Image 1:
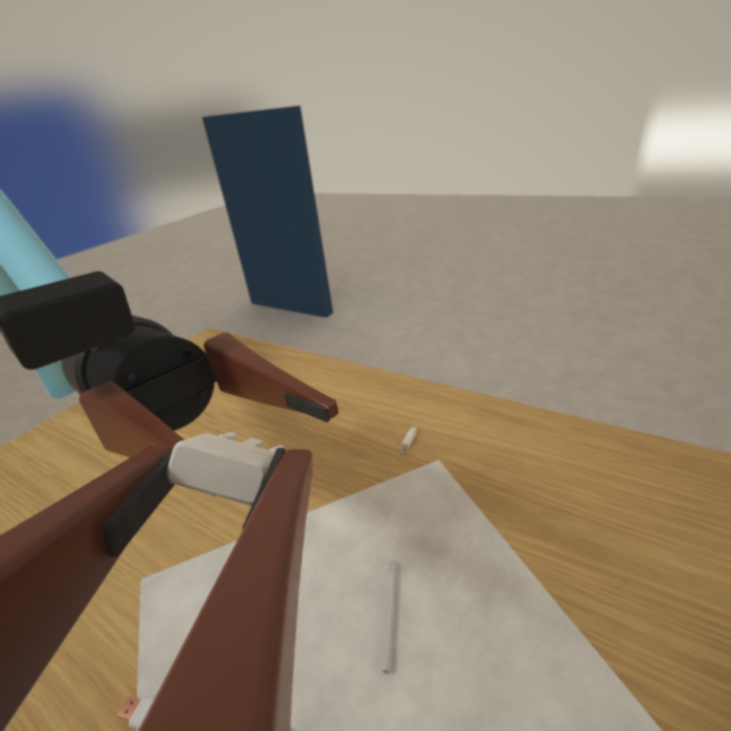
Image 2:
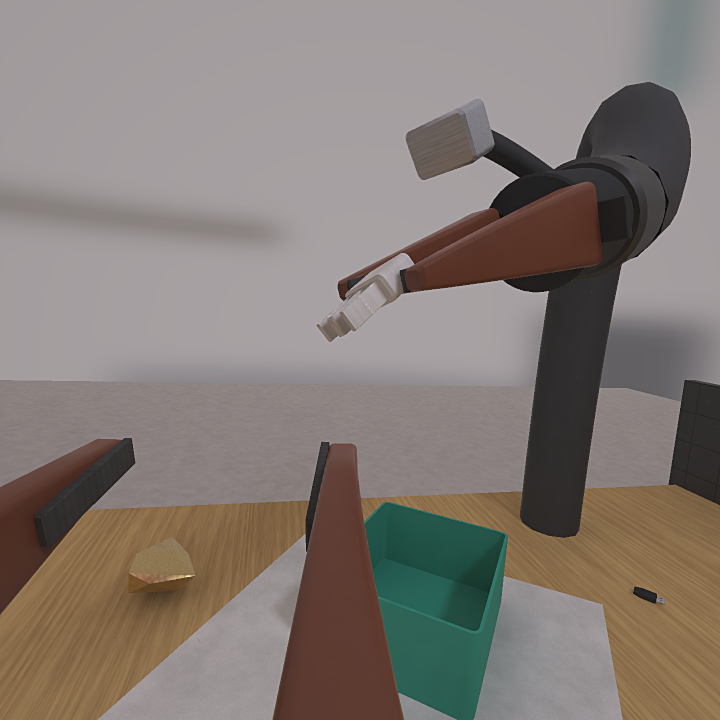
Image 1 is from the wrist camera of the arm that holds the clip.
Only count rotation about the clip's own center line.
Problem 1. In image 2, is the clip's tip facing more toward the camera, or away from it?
Toward
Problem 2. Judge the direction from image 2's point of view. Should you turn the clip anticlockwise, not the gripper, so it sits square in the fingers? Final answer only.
No
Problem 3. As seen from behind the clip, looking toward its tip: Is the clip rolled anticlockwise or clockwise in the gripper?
Clockwise
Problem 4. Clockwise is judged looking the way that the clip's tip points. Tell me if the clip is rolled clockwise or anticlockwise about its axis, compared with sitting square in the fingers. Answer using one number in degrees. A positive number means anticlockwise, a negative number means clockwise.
-14
